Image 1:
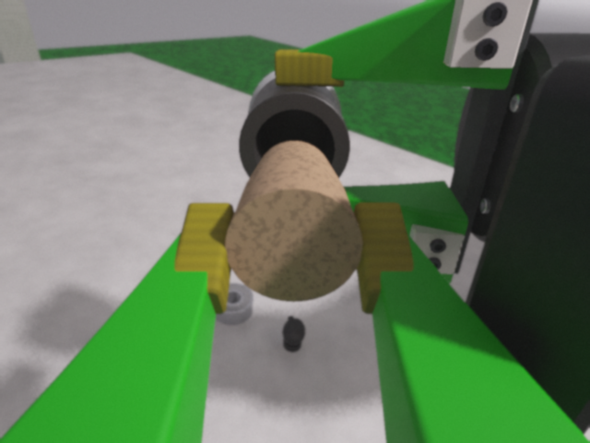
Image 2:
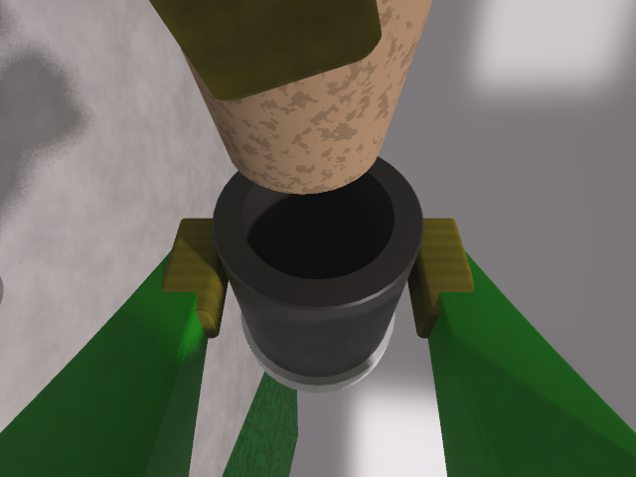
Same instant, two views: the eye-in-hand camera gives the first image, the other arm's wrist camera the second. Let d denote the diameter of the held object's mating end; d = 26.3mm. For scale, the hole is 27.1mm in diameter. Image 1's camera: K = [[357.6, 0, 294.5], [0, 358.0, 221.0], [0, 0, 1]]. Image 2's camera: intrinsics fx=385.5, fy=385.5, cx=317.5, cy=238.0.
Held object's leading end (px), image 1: [294, 176]
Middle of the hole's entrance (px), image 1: [294, 150]
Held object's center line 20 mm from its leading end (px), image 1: [294, 209]
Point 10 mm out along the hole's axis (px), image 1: [294, 161]
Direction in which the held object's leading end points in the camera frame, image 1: [0.00, -0.51, 0.86]
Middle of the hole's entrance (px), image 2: [318, 211]
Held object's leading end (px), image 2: [304, 134]
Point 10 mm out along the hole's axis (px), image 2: [318, 172]
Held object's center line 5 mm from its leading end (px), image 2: [302, 104]
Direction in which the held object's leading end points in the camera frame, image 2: [0.00, 0.56, 0.83]
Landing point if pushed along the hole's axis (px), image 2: [306, 211]
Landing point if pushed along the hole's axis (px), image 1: [294, 156]

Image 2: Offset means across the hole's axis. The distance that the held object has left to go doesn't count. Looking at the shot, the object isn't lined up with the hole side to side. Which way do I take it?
Right

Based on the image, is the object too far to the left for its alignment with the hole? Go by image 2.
Yes

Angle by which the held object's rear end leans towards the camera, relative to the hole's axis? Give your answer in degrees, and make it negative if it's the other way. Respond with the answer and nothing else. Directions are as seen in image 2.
0

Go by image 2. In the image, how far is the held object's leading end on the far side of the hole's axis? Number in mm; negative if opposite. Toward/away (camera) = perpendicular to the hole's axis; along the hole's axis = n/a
0.1

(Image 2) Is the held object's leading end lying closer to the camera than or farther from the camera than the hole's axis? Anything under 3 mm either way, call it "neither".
neither
